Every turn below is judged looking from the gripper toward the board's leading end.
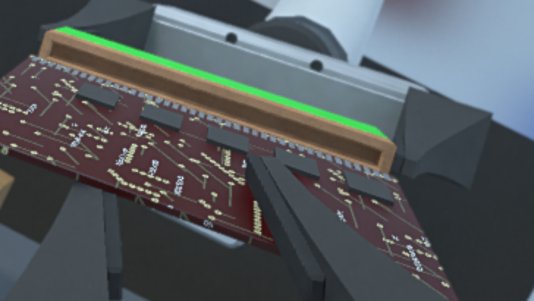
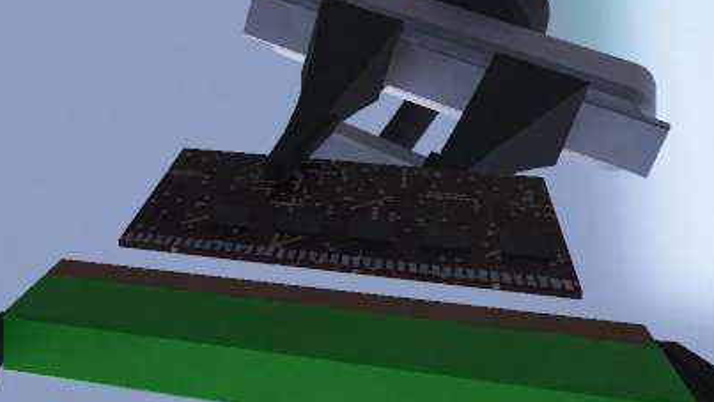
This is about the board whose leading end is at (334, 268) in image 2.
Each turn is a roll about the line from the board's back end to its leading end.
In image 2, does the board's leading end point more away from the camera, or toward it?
toward
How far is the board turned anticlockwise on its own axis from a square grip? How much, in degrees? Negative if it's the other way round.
-14
